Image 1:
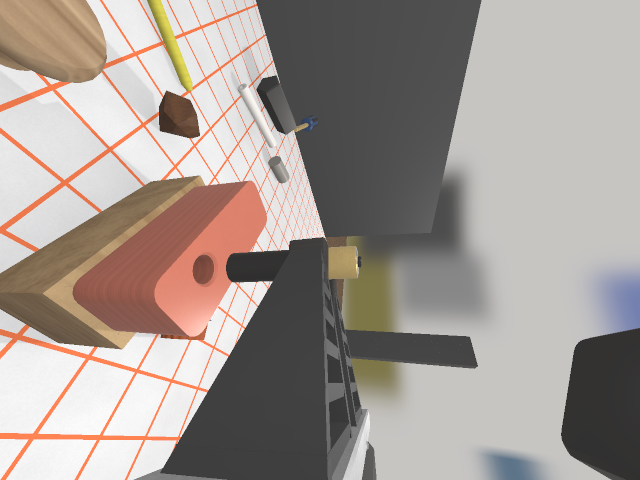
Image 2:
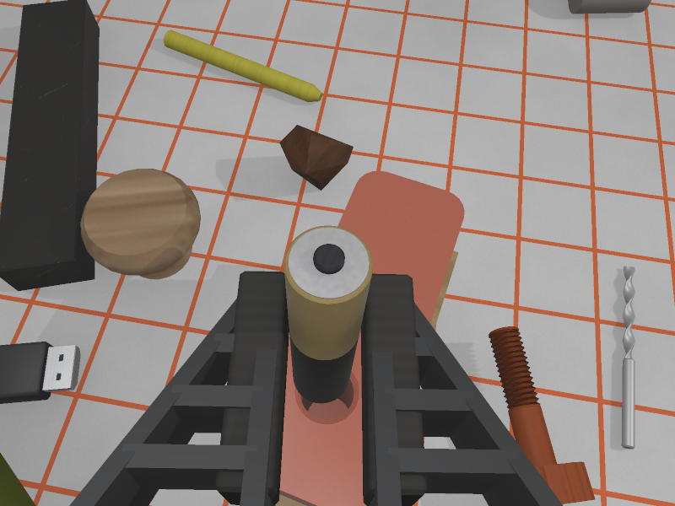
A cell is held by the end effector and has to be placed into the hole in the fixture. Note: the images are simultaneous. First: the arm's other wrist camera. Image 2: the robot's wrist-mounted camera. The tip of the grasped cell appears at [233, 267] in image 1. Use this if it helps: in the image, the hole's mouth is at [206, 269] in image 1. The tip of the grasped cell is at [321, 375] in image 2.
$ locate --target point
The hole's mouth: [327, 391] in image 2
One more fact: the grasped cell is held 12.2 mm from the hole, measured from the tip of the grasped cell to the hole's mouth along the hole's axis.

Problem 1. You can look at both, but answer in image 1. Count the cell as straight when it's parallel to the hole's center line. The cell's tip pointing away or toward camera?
toward

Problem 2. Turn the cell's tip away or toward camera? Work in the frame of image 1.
away

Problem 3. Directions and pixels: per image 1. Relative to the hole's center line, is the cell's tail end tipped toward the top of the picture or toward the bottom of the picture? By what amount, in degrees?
up, 2 degrees

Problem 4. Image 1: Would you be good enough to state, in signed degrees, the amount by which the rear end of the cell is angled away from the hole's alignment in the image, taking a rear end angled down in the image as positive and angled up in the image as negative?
-2°

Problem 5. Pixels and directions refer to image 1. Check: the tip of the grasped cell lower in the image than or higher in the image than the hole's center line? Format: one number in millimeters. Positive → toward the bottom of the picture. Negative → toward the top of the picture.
0

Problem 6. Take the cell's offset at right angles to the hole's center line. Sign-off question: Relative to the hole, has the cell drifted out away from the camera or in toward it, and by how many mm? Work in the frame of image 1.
In toward the camera, 1 mm

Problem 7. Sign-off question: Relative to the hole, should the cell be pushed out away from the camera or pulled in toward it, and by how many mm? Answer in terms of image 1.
Out away from the camera, 1 mm
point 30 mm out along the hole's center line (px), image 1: [280, 268]
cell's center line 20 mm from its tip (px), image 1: [286, 265]
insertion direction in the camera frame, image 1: [-0.97, 0.04, 0.24]
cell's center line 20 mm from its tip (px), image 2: [323, 336]
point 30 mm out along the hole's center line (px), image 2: [325, 347]
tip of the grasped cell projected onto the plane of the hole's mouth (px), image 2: [322, 390]
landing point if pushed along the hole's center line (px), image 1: [204, 268]

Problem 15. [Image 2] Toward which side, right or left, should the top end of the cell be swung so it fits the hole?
left

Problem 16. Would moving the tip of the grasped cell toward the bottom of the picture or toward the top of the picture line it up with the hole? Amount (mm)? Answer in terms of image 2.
0 mm
